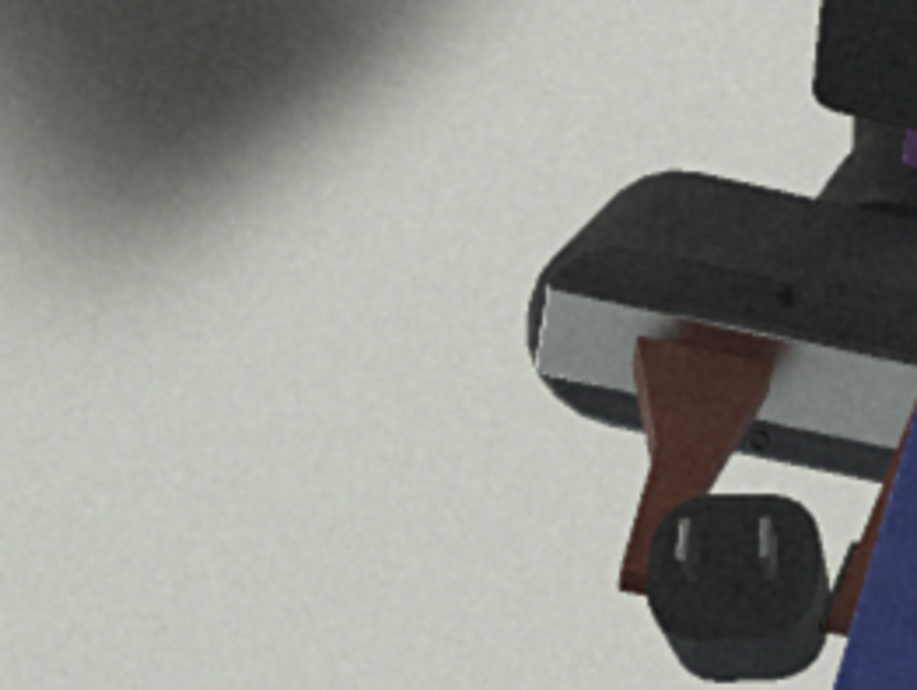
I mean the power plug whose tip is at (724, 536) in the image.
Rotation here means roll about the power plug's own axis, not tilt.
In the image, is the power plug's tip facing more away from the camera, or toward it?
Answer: Toward

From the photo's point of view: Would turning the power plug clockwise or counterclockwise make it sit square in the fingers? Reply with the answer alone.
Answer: Clockwise

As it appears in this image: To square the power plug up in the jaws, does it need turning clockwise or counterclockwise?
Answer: Clockwise
